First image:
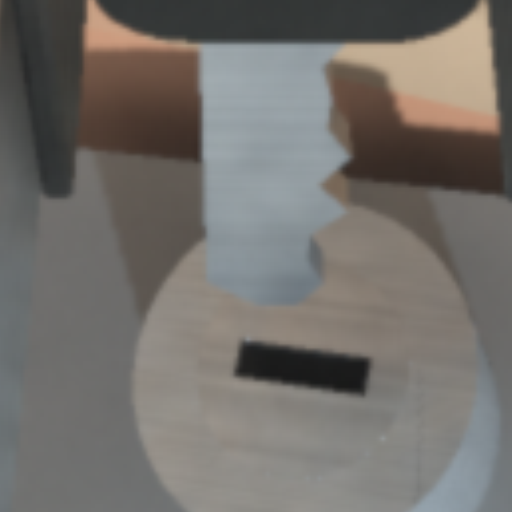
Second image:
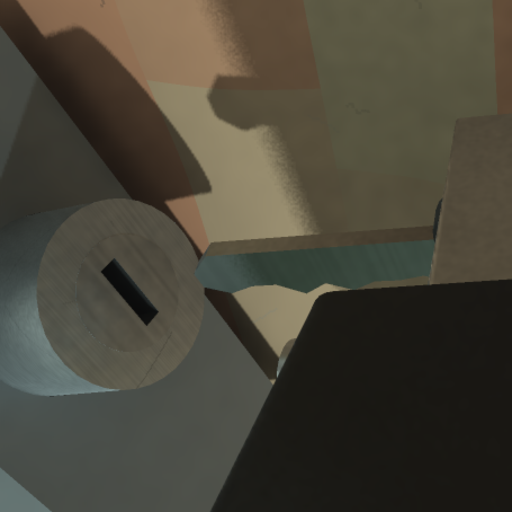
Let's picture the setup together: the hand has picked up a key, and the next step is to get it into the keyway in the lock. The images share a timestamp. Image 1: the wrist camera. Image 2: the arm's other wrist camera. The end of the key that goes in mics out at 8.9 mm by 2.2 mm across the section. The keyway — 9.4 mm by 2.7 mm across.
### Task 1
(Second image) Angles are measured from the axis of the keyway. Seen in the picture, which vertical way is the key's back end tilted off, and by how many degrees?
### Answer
Down, 4°
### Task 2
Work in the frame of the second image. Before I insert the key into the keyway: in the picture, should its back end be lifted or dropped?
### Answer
Lifted
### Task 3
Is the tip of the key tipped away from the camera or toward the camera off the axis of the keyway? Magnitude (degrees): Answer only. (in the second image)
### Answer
toward, 14°
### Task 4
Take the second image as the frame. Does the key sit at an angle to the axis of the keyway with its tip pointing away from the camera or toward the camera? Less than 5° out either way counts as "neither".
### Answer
toward
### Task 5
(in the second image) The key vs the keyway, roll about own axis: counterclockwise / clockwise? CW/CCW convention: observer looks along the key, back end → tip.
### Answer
counterclockwise
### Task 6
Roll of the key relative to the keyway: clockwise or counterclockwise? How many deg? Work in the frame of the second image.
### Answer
counterclockwise, 12°
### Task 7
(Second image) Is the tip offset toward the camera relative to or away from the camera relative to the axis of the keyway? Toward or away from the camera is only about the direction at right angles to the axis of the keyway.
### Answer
away
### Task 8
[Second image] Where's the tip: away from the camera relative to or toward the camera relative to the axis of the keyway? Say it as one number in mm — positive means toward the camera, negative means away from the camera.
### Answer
-1.6
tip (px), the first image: (276, 289)
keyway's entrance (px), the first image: (302, 367)
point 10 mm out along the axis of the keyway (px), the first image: (270, 319)
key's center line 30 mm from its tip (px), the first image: (284, 27)
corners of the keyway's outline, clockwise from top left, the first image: (240, 339), (372, 357), (365, 396), (233, 377)
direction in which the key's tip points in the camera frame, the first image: [0.00, 0.67, 0.75]
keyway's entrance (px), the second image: (130, 292)
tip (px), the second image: (201, 273)
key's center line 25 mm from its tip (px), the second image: (397, 259)
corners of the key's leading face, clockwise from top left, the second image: (199, 260), (209, 273), (203, 287), (193, 274)
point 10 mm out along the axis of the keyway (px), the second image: (191, 284)
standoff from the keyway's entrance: 10.3 mm
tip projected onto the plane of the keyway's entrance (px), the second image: (140, 282)
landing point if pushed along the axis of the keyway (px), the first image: (308, 339)
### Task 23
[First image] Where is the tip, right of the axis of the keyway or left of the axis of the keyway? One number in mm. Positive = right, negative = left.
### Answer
0.5
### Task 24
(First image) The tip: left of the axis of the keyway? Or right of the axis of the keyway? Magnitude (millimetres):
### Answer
right, 0.5 mm
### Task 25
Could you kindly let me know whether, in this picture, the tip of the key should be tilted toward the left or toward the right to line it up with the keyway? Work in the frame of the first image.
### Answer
The tip should be tilted toward the right.
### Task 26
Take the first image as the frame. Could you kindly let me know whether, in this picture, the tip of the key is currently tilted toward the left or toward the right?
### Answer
The tip is tilted toward the left.
